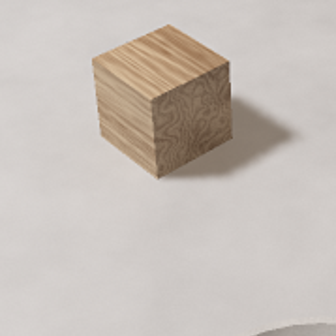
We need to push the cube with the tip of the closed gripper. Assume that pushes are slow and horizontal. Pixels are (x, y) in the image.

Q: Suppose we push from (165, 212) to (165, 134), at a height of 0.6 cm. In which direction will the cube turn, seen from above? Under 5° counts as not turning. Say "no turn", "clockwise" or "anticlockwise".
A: clockwise
